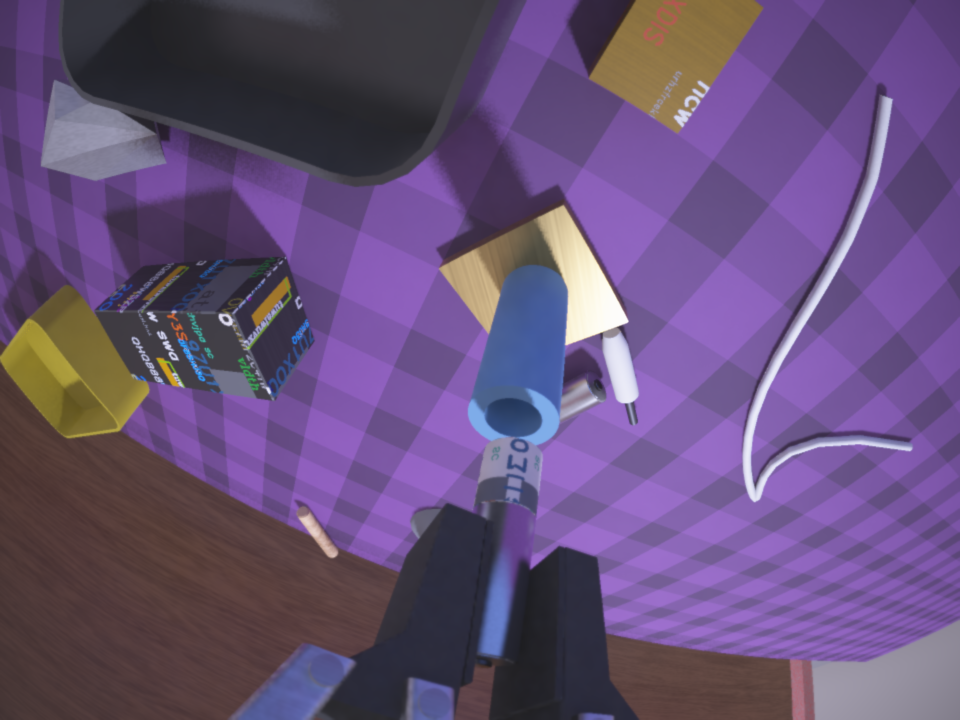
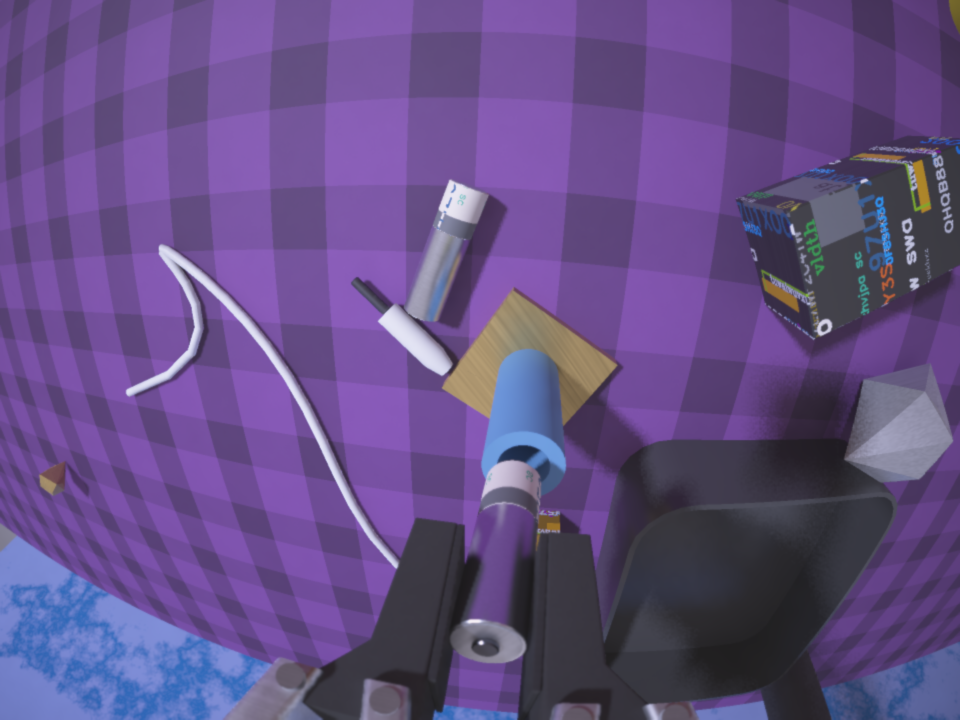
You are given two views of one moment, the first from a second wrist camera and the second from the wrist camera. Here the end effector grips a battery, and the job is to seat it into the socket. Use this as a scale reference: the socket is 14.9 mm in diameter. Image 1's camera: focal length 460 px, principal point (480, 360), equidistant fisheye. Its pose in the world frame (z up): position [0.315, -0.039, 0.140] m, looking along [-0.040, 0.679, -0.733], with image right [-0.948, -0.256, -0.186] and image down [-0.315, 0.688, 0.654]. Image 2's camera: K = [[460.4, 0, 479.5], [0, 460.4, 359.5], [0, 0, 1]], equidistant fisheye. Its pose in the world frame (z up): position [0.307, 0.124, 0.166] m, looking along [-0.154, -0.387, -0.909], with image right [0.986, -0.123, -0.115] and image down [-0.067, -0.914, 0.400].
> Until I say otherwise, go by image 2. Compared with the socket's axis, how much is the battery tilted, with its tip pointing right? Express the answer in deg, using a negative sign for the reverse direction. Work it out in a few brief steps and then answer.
Tip at (513, 482)
50 mm back along its center line: (486, 644)
If it were straight, that would be at (496, 650)
The difference has a component of 11.3 px left
At about 5.65 px/mm, that's 11.3 / 5.65 = 2.0 mm
Its back end leans asin(2.0 / 50) = 2° that way, so its tip points right
So: 2
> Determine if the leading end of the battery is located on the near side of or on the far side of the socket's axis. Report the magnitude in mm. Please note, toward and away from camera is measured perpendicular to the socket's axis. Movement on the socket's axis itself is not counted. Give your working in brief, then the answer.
Image 2: tip at (513, 482), socket at (523, 466)
Image 1: tip at (513, 453), socket at (513, 418)
Let g be the gap along the axis, d the offset away from image 2's camera, and s the offset to the right in image 2
s ≈ -2.3 mm
In image 2 it looks 4.2 mm out along the axis: 0.6 g + 0.8 d + 0.01 s = 4.2
In image 1 it looks 8.4 mm out along the axis: 0.76 g - 0.62 d - 0.21 s = 8.4
Solving: g = 9.1 mm, d = -1.6 mm
So: near side, 1.6 mm
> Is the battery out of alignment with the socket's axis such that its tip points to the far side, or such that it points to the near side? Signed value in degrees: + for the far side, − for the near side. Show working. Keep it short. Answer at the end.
Tip at (513, 482)
50 mm back along its center line: (486, 644)
If it were straight, that would be at (496, 650)
The difference has a component of 4.6 px to the near side
At about 2.68 px/mm, that's 4.6 / 2.68 = 1.7 mm
Its back end leans asin(1.7 / 50) = 2° that way, so its tip points to the far side
So: 2
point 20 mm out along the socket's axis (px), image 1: (500, 484)
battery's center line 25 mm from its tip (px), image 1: (499, 547)
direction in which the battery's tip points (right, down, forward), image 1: [0.16, -0.69, 0.70]
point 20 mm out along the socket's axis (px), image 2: (520, 515)
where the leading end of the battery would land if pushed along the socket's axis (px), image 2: (515, 461)
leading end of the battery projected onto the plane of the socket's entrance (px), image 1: (518, 425)
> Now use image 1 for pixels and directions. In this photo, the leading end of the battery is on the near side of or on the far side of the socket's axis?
far side
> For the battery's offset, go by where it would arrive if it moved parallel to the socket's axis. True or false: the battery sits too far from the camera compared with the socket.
True
